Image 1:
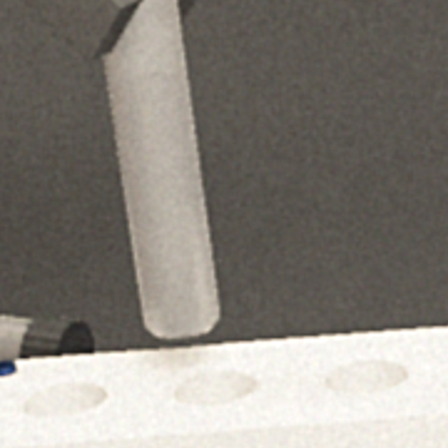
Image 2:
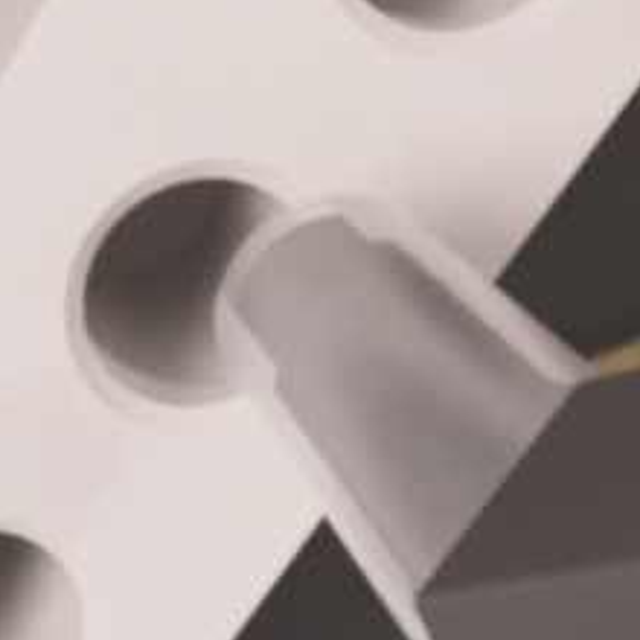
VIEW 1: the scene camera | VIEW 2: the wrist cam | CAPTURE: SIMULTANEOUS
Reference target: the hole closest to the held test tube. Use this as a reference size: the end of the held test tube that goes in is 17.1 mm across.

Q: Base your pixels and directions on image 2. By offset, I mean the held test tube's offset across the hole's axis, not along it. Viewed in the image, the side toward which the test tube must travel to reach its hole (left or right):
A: Left
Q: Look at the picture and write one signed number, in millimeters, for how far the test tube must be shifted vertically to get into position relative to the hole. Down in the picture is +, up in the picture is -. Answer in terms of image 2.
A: +3 mm
